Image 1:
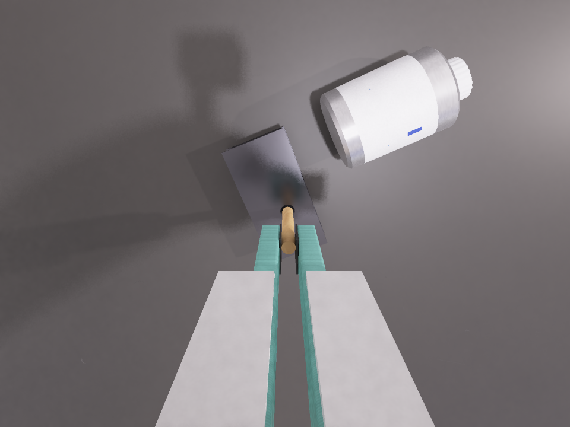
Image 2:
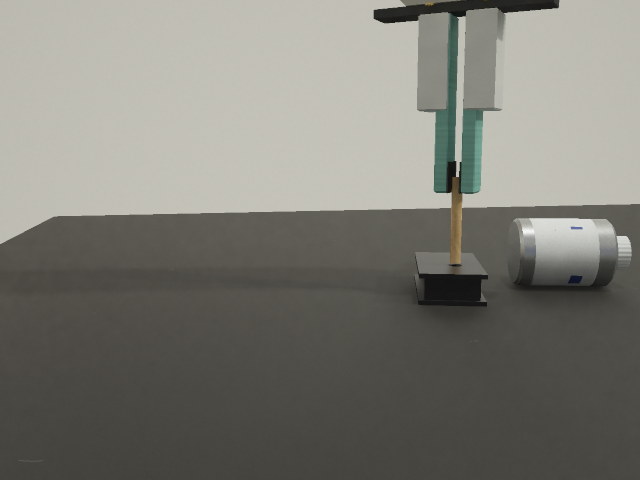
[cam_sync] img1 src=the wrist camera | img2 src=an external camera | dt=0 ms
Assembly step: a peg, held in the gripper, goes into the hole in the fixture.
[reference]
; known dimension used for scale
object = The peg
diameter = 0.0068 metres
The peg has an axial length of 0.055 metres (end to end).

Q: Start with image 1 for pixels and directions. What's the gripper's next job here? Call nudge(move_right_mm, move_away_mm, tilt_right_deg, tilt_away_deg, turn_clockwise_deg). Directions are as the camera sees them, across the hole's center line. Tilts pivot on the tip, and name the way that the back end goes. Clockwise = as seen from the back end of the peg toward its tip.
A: nudge(0.0, 0.3, 0, 0, 0)
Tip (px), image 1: (287, 211)
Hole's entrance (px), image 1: (287, 211)
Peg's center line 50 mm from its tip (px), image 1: (288, 243)
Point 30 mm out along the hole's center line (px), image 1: (288, 228)
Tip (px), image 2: (455, 262)
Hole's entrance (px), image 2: (454, 265)
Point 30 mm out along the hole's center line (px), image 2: (456, 218)
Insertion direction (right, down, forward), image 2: [0.00, 0.99, 0.15]
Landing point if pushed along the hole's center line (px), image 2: (455, 265)
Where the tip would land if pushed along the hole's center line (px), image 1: (287, 211)
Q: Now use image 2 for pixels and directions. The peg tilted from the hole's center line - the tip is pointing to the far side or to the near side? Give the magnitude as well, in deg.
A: 0°
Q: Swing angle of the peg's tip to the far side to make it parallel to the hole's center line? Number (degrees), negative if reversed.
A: 0
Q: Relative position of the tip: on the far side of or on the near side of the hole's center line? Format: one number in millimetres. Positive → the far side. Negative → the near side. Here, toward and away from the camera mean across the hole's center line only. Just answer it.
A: 0.3
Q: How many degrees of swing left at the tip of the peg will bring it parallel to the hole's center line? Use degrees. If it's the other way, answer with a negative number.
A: 0
